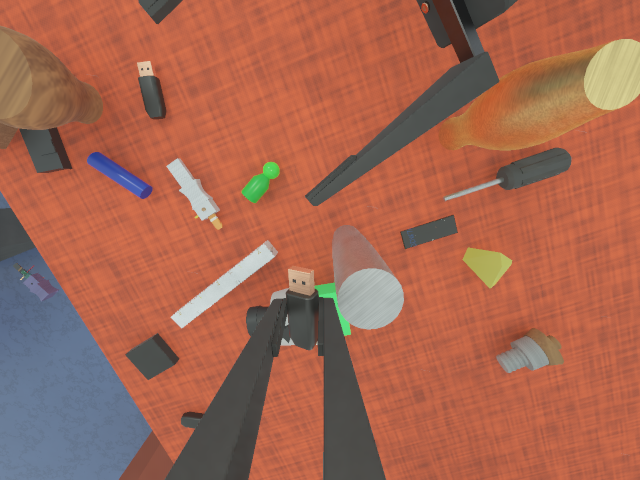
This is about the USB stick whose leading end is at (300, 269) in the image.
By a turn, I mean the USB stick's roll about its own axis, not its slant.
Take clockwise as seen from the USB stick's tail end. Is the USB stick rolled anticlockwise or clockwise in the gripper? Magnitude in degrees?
Anticlockwise, 26 degrees
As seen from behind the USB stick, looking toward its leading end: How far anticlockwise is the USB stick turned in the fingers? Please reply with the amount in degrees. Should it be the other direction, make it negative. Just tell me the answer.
26
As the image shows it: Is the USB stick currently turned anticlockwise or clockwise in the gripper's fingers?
Clockwise
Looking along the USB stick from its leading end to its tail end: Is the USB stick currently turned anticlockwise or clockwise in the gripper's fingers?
Clockwise
